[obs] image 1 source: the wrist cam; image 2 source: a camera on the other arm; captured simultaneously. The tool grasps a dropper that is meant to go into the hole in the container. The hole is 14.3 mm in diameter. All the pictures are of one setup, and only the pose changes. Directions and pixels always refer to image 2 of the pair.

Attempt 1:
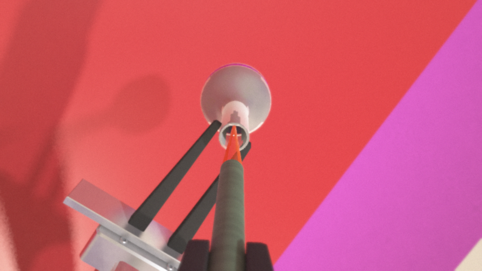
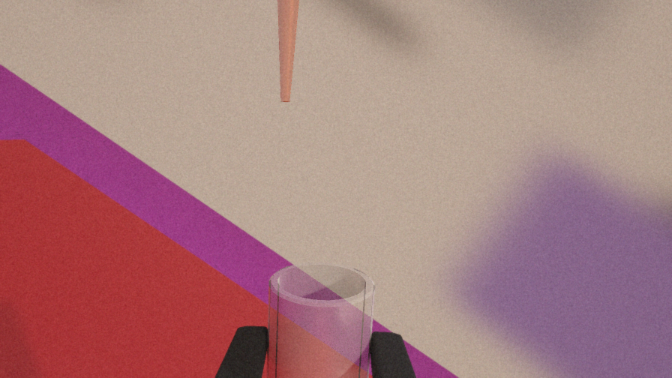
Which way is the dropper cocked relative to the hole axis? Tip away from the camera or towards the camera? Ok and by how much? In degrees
0 degrees
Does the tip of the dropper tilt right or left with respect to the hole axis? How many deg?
0 degrees
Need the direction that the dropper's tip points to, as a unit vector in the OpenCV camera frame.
[-0.05, 0.97, 0.22]
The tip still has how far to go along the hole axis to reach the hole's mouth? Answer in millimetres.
27.5 mm

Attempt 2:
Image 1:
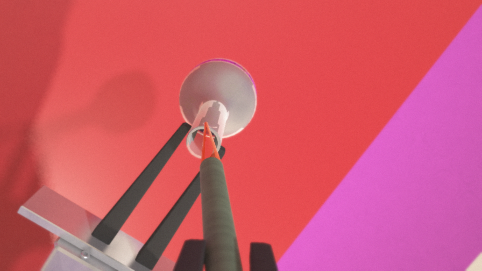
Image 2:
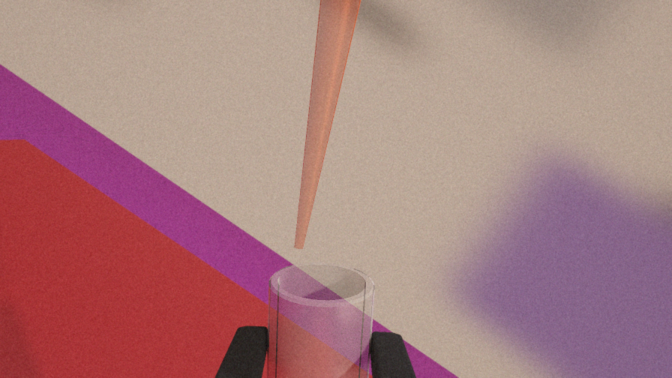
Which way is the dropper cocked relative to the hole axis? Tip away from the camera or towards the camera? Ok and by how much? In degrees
4 degrees towards
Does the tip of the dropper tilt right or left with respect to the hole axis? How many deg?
7 degrees left
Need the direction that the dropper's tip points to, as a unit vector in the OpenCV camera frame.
[-0.17, 0.97, 0.15]
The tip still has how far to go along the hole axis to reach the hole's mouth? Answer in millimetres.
2.0 mm
